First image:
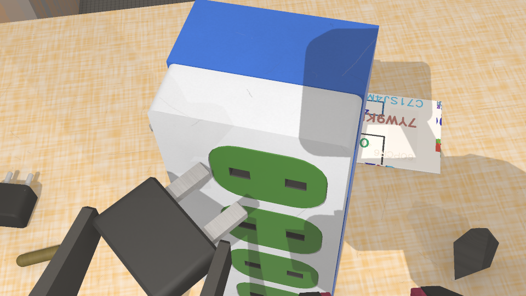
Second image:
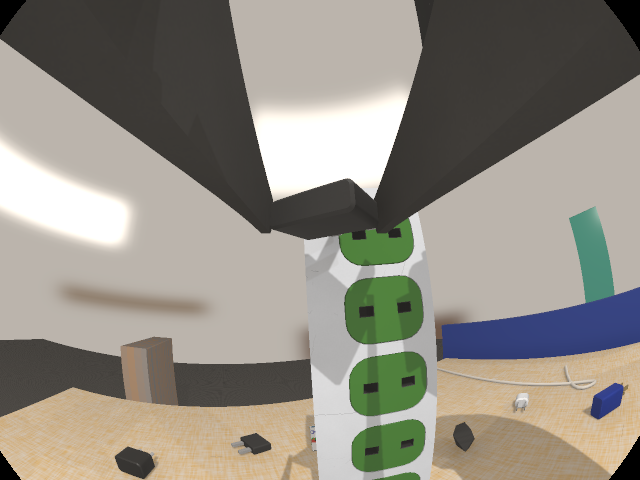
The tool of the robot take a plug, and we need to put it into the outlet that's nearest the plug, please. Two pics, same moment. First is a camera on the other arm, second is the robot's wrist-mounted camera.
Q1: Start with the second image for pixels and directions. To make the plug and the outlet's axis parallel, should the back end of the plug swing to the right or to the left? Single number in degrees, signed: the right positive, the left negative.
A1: 34
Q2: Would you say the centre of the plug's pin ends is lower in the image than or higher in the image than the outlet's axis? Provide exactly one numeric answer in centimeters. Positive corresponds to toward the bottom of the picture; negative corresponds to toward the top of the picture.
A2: 0.03
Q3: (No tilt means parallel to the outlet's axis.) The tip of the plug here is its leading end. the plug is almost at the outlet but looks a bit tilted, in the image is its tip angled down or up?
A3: its tip is angled up.
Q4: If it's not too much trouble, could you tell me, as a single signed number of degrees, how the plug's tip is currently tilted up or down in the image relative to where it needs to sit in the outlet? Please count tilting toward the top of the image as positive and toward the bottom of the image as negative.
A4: +5°
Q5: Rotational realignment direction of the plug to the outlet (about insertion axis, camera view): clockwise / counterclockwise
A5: counterclockwise
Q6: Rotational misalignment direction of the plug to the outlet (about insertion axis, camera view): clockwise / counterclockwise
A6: clockwise
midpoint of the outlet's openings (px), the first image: [267, 179]
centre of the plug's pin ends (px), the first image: [224, 188]
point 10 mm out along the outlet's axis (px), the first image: [260, 201]
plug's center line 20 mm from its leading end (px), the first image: [181, 221]
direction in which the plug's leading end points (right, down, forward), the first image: [0.75, -0.58, 0.30]
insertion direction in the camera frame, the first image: [0.25, -0.80, 0.54]
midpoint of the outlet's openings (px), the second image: [377, 233]
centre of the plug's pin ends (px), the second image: [354, 229]
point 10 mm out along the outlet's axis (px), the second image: [381, 227]
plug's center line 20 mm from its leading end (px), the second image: [337, 220]
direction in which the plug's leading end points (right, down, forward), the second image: [0.56, 0.16, 0.81]
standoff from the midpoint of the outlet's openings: 0.79 cm
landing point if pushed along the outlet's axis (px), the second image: [352, 234]
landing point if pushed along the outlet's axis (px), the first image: [230, 171]
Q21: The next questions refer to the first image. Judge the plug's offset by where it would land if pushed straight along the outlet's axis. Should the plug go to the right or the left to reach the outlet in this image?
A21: The right
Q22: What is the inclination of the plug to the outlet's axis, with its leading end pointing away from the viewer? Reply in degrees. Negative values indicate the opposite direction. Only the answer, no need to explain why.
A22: -12
